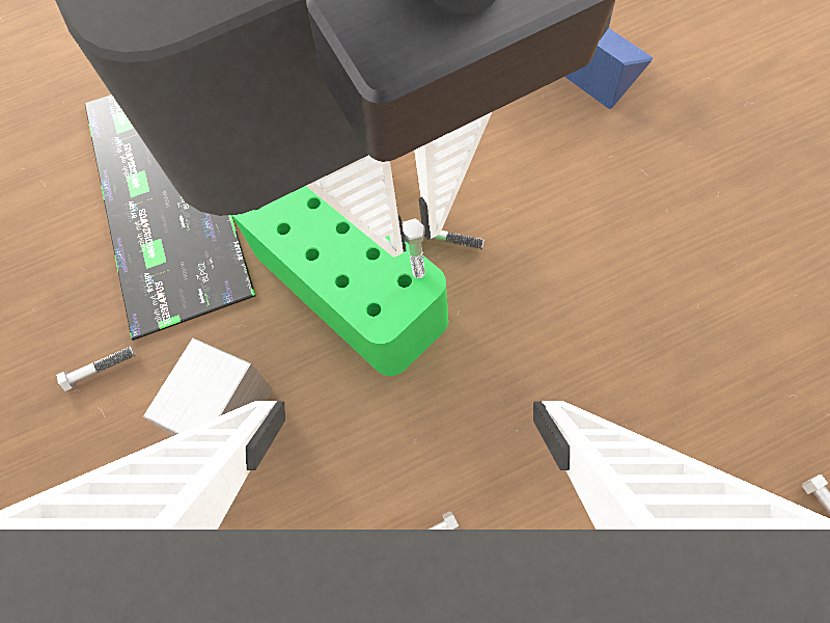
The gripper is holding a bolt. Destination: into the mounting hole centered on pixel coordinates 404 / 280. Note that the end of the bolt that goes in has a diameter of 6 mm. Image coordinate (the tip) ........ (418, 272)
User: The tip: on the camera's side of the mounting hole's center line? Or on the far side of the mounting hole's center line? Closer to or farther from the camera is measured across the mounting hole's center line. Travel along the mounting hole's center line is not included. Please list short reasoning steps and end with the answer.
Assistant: Tip at (418, 272), mounting hole at (404, 280)
Gap along the axis ≈ 0.1 mm
Pushed straight in, it lands at (418, 273)
Its miss has a component of 5.1 px away from the camera
Scale that way ≈ 1.91 px/mm
Offset = 5.1 / 1.91 = 2.7 mm
Final answer: far side

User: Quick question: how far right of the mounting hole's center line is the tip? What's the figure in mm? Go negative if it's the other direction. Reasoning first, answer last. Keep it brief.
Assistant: Tip at (418, 272), mounting hole at (404, 280)
Gap along the axis ≈ 0.1 mm
Pushed straight in, it lands at (418, 273)
Its miss has a component of 15.3 px right
Scale that way ≈ 2.17 px/mm
Offset = 15.3 / 2.17 = 7.1 mm
Final answer: +7.1

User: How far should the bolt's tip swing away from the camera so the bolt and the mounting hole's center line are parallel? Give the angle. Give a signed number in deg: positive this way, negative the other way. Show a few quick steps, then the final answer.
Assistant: Tip at (418, 272)
30 mm back along its center line: (413, 239)
If it were straight, that would be at (413, 239)
The difference has a component of 0.0 px away from the camera
At about 2.03 px/mm, that's 0.0 / 2.03 = 0.0 mm
Its top leans asin(0.0 / 30) = 0° that way
Final answer: 0
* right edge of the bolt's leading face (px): (425, 271)
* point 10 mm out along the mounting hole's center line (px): (402, 270)
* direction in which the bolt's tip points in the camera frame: [0.07, 0.42, 0.90]
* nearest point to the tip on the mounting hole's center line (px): (404, 280)
